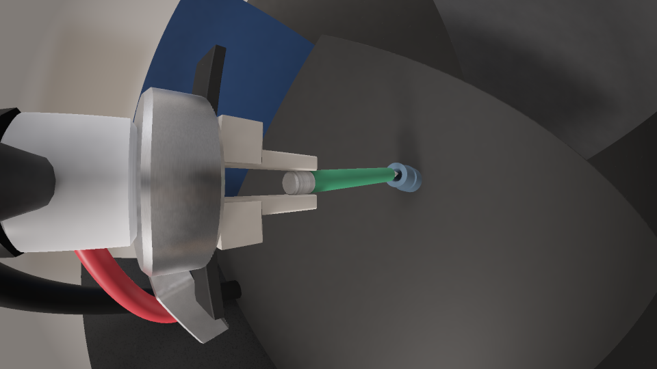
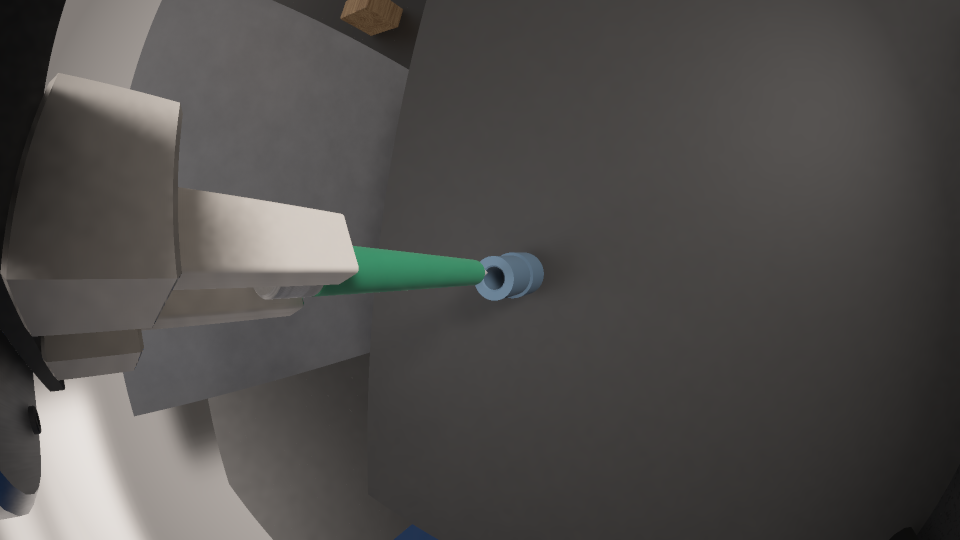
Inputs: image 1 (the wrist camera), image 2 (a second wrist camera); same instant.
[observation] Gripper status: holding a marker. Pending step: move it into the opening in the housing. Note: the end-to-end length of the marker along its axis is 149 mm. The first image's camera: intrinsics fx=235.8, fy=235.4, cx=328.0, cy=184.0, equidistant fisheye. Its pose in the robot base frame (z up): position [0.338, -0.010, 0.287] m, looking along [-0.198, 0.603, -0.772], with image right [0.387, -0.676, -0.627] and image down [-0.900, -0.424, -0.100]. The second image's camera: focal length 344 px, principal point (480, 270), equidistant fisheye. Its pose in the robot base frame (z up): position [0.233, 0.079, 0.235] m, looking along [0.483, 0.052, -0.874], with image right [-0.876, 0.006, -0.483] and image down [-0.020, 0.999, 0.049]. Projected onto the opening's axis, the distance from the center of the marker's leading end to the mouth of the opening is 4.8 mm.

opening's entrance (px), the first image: (395, 174)
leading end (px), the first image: (397, 173)
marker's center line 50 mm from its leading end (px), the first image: (375, 175)
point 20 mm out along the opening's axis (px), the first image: (388, 172)
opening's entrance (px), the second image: (493, 278)
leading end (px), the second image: (486, 272)
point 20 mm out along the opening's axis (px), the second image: (476, 280)
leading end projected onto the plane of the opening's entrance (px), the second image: (490, 272)
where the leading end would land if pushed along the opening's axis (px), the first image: (399, 174)

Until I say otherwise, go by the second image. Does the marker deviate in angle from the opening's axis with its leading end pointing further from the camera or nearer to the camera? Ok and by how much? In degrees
further, 10°

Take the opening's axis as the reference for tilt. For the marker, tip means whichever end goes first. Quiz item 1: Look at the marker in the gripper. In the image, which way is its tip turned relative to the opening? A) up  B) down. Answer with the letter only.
B

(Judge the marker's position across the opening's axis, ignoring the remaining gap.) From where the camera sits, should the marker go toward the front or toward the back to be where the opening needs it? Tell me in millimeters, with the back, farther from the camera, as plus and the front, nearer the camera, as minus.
-1.6 mm

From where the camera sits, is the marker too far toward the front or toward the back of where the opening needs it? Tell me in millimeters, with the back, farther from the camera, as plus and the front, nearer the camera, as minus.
+1.6 mm

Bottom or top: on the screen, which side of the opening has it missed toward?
top
